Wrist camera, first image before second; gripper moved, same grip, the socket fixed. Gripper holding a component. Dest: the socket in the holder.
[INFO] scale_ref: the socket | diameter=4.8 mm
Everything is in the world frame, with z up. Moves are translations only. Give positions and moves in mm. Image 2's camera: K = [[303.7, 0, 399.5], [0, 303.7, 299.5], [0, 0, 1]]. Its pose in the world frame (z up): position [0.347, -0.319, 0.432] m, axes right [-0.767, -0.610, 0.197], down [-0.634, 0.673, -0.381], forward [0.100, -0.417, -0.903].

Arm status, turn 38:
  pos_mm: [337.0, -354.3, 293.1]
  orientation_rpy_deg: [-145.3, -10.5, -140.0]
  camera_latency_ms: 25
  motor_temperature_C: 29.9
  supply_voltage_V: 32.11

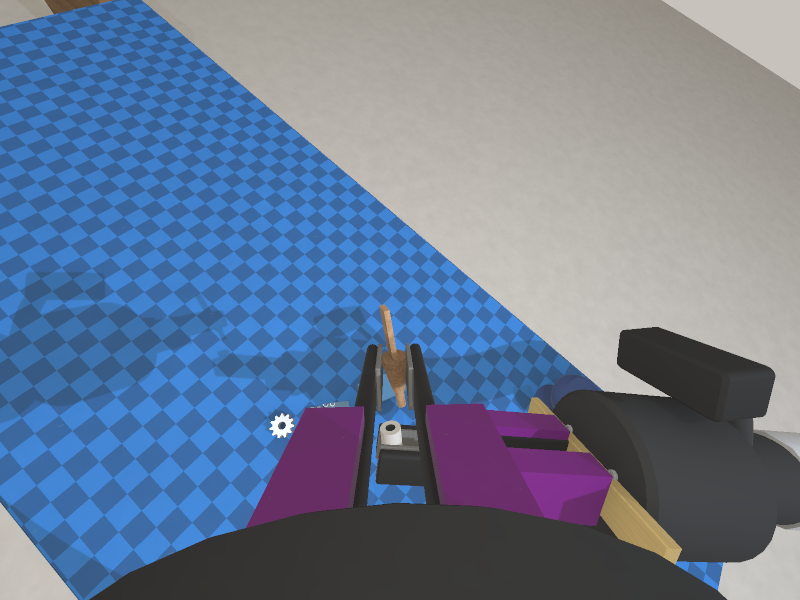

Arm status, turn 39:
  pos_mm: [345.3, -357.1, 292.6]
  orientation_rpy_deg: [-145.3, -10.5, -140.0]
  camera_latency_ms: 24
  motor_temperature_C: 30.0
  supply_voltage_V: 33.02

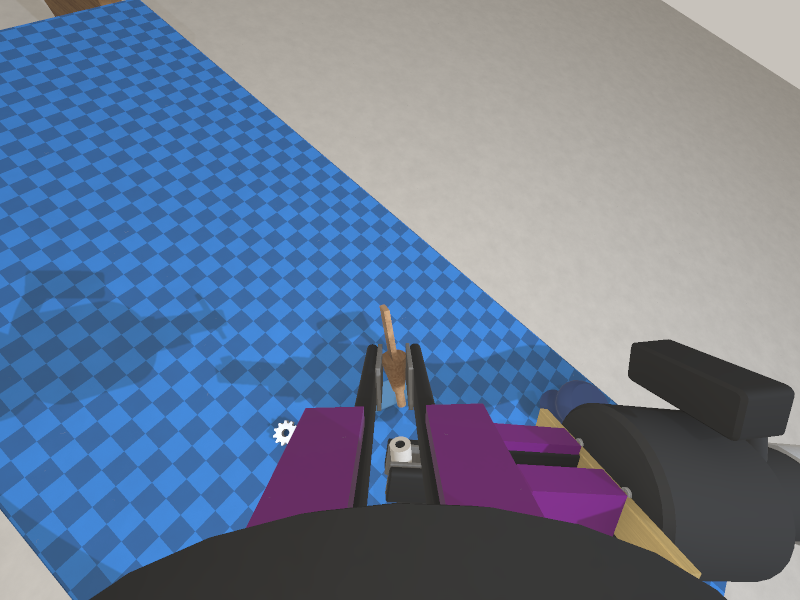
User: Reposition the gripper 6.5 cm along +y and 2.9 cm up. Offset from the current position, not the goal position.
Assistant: [0.0, 65.0, 29.0]
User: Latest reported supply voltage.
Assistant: 33.02 V
